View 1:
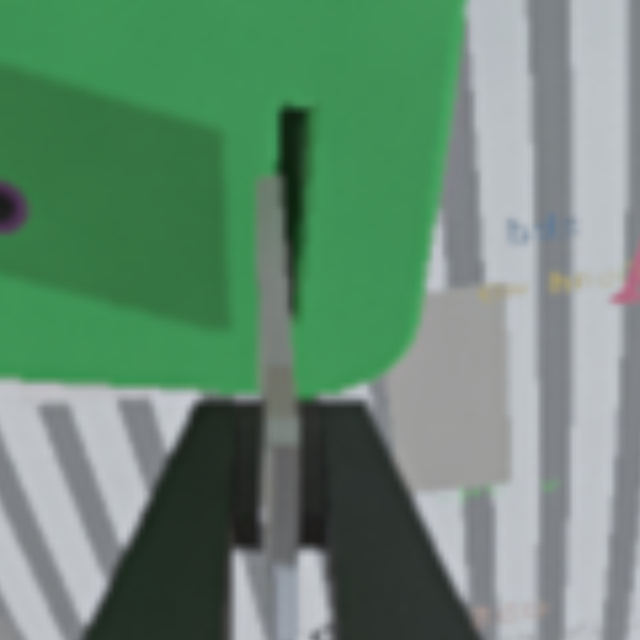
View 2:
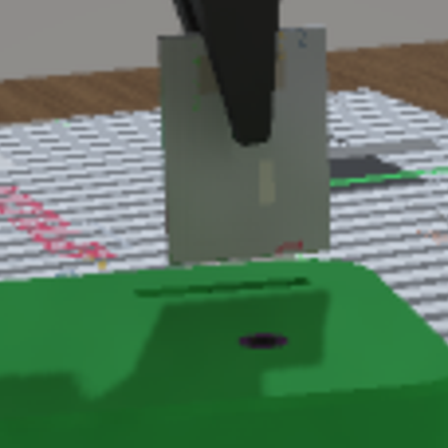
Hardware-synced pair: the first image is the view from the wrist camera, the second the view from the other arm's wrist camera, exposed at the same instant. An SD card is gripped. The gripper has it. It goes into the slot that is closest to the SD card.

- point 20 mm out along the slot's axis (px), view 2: [219, 150]
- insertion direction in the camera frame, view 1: [0.01, -0.53, 0.85]
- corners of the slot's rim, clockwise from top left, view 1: [279, 108], [311, 109], [295, 318], [267, 317]
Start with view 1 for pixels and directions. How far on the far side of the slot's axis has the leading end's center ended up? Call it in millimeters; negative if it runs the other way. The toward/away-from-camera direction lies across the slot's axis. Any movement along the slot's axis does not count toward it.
3.6
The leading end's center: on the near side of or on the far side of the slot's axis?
far side
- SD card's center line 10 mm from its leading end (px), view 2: [247, 188]
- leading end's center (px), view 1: [268, 281]
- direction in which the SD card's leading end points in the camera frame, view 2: [0.03, 0.95, 0.31]
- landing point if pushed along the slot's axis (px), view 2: [250, 288]
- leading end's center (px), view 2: [249, 257]
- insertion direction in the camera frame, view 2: [0.02, 0.94, 0.35]
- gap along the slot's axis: 4.6 mm
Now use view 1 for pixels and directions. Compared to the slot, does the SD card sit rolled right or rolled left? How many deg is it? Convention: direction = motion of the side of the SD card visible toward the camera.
3° left
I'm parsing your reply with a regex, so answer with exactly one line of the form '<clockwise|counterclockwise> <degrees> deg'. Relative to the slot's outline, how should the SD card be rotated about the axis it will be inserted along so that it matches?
clockwise 3 deg
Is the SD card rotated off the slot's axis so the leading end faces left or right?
left
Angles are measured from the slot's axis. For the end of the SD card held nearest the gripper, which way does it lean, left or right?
right
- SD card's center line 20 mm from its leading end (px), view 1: [277, 438]
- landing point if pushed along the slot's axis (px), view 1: [268, 250]
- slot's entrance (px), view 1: [287, 220]
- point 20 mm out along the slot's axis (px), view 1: [288, 368]
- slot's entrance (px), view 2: [223, 287]
